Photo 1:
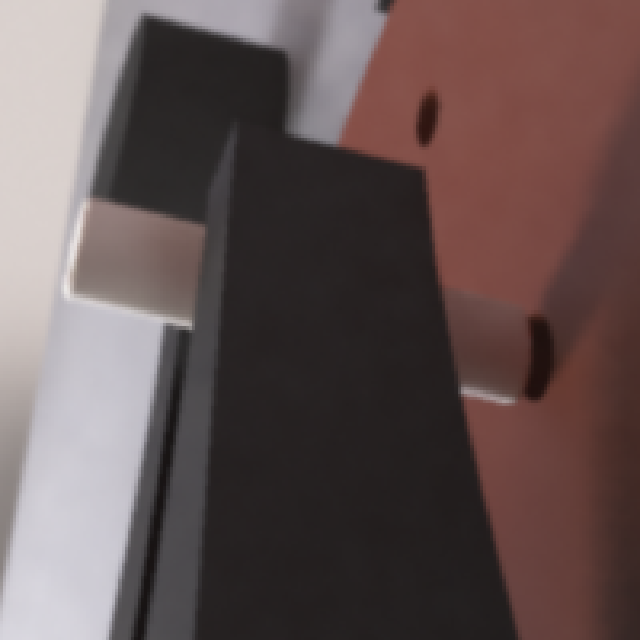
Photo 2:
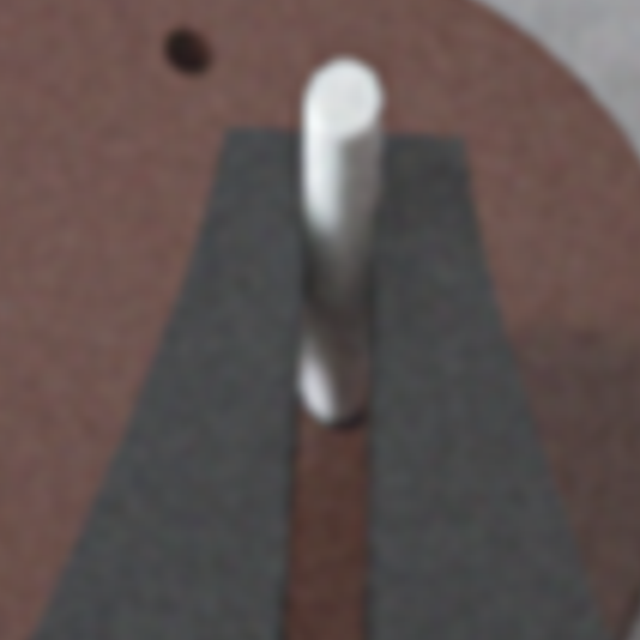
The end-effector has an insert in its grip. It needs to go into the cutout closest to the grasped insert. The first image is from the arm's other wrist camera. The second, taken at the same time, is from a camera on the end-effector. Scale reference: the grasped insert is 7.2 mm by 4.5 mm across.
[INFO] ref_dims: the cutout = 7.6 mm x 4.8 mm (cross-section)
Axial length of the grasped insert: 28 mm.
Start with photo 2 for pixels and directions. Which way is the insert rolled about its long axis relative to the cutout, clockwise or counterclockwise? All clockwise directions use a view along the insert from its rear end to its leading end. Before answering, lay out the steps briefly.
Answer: Across its leading end, its midline runs from (305, 382) to (365, 385)
Matched to the cutout, that would run from (307, 391) to (363, 377)
So it's rolled about 21° clockwise
Answer: clockwise
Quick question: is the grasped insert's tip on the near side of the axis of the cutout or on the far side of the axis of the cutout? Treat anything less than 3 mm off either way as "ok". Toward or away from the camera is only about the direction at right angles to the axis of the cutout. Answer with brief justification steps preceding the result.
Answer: Photo 2: leading end at (335, 384), cutout at (334, 391)
Photo 1: leading end at (518, 354), cutout at (534, 356)
Let g be the gap along the axis, d the offset away from photo 2's camera, and s the offset to the right in photo 2
s ≈ 0.0 mm
In photo 2 it looks 0.6 mm out along the axis: 0.62 g + 0.78 d = 0.6
In photo 1 it looks 1.0 mm out along the axis: 0.94 g + 0.24 d - 0.24 s = 1.0
Solving: g = 1.1 mm, d = -0.1 mm
Answer: ok
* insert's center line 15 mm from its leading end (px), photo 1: (282, 296)
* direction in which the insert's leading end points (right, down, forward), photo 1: [0.96, 0.24, 0.15]
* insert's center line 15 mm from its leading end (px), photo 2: (340, 242)
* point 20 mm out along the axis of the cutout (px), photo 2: (342, 200)
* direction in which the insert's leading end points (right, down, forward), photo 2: [-0.01, 0.74, 0.68]
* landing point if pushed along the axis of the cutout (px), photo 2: (335, 393)
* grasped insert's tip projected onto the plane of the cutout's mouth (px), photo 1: (535, 358)
